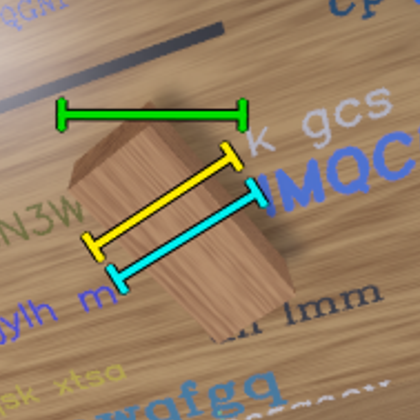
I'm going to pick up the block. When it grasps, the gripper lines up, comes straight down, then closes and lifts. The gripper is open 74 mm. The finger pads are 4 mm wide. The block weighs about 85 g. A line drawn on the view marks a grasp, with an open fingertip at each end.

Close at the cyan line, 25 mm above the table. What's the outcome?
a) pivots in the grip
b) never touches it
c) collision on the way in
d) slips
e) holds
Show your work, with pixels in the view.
Open fingertips: (117, 279) and (256, 193)
Way in: clear.
The fingers overlap it by 5 mm from their tips.
Width at the pads: 44 mm
Once gripped, the pads press on it head-on.
Weight: about 85 g
Center of mass: (186, 228), 2 mm horizontally from the middle of where it's gripped
The pads can hold that.
Answer: e
